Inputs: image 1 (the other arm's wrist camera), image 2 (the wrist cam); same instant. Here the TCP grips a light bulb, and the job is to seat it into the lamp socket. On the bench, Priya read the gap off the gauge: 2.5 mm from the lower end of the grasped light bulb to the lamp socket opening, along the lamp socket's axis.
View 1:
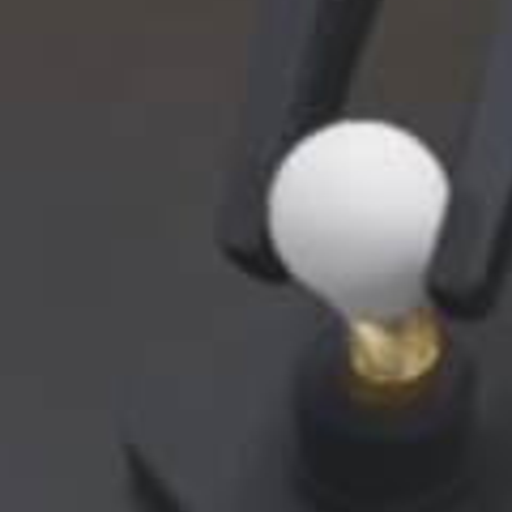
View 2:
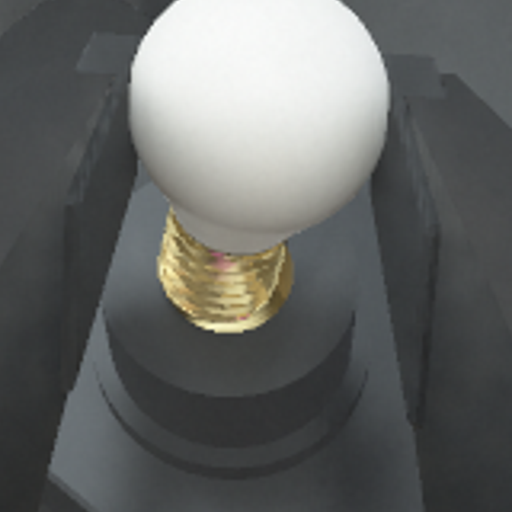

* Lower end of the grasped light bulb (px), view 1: (395, 354)
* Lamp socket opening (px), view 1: (384, 373)
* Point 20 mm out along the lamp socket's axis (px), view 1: (386, 260)
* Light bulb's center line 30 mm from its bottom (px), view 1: (353, 187)
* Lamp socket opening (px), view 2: (227, 270)
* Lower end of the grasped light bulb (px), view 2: (216, 274)
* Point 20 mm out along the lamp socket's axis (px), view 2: (223, 165)
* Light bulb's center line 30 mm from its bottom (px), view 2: (265, 71)
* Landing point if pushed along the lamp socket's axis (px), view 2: (216, 286)
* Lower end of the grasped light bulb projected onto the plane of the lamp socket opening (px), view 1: (395, 367)
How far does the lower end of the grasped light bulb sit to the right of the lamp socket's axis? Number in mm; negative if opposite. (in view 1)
1.5
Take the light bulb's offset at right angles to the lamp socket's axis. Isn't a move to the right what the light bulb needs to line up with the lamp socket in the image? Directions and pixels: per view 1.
No
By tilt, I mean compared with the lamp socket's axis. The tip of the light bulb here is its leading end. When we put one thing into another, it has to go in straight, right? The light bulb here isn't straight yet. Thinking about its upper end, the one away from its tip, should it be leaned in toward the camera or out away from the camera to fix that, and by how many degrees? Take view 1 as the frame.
Out away from the camera, 4.6 degrees.
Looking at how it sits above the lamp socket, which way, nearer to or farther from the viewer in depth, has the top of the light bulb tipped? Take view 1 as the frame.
Toward the viewer
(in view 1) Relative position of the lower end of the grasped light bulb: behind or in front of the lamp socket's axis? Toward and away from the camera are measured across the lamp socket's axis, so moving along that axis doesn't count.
Behind
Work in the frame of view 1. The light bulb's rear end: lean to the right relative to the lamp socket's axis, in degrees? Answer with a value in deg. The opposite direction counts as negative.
-11.0
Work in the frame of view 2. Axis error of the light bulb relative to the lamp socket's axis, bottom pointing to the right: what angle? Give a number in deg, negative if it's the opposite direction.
-9.7
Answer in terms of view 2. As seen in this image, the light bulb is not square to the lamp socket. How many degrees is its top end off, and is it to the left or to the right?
9.7 degrees, to the right
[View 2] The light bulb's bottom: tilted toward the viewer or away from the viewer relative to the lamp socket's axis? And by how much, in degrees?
Toward, 6.9°
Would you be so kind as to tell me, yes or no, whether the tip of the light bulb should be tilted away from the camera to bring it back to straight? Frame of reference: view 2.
Yes
